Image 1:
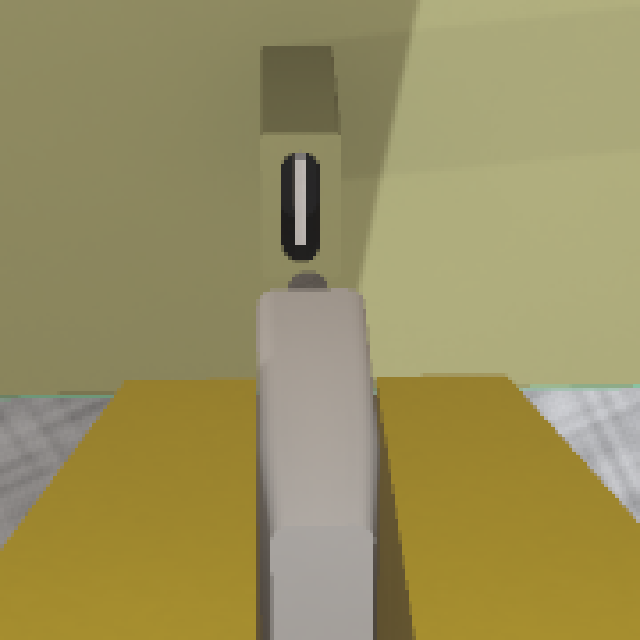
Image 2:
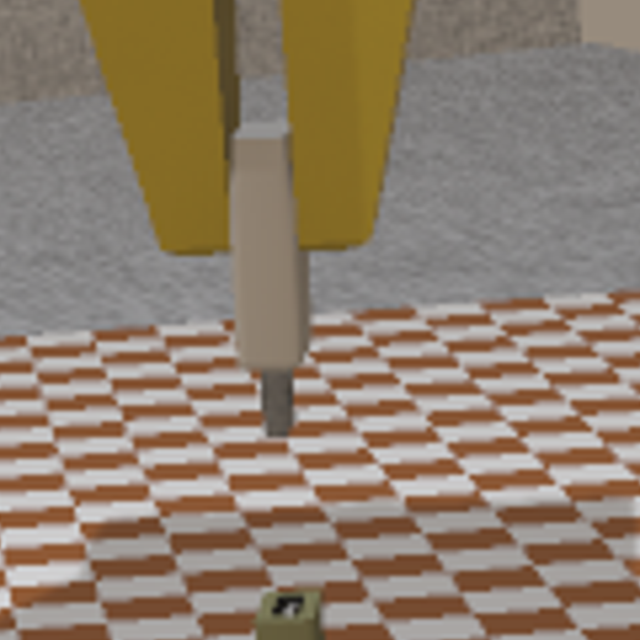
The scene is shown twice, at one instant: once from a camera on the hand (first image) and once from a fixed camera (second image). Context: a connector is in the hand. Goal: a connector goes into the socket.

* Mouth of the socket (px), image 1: (301, 207)
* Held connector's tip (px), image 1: (307, 328)
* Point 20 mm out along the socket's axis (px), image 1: (308, 352)
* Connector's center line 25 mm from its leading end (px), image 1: (320, 571)
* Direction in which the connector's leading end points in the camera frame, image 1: [-0.05, -0.49, 0.87]
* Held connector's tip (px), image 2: (279, 429)
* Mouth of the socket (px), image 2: (288, 605)
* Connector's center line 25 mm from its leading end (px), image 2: (265, 169)
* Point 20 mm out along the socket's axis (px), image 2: (277, 399)
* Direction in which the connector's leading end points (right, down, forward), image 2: [0.05, 1.00, 0.07]
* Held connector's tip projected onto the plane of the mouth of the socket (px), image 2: (289, 605)
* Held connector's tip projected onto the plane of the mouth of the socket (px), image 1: (301, 207)

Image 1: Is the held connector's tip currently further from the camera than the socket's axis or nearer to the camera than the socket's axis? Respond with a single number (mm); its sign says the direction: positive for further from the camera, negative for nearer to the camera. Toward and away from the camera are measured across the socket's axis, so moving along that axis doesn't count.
0.0

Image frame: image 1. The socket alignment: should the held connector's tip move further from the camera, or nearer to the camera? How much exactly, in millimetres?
0.0 mm
